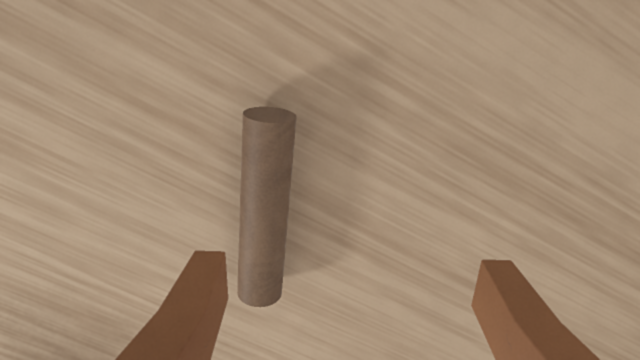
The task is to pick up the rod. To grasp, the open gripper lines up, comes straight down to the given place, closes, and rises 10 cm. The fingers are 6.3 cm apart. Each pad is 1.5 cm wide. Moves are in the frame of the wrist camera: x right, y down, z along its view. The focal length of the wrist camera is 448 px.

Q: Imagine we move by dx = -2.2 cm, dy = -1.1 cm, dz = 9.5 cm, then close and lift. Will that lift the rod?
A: Yes.
